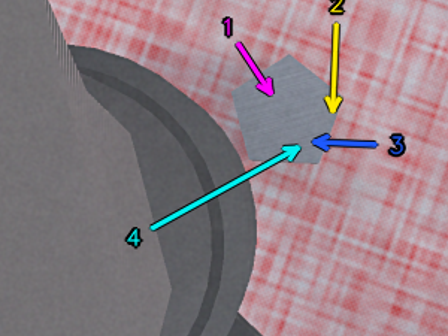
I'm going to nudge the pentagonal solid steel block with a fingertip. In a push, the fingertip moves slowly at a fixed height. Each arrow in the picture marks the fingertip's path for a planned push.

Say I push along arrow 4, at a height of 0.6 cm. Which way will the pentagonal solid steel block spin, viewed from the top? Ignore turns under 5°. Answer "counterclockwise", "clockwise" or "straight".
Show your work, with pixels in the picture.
The push goes from [152, 228] to [297, 148].
In the picture, it goes mostly right.
The center of mass is at [286, 116].
The push's line passes below the center of mass.
Pushing right, below the center of mass, turns it counterclockwise.
Answer: counterclockwise
